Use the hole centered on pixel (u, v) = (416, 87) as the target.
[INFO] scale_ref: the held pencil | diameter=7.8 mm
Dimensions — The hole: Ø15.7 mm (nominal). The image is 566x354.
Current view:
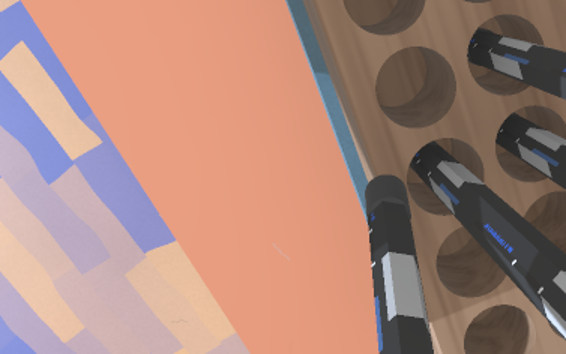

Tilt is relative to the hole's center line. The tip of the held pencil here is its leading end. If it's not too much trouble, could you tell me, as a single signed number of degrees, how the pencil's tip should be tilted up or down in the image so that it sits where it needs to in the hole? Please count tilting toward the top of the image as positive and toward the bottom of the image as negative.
-11°
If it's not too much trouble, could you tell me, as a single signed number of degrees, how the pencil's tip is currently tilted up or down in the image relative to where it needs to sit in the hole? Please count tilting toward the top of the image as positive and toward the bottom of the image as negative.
+11°
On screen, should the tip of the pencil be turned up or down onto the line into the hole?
down
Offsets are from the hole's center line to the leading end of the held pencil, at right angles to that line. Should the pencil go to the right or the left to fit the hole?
It should go to the right.
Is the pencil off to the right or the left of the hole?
It's off to the left.
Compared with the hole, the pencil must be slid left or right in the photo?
Right
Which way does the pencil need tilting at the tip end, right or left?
Left
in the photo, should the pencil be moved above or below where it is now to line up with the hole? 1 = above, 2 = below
1
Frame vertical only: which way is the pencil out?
Toward the bottom
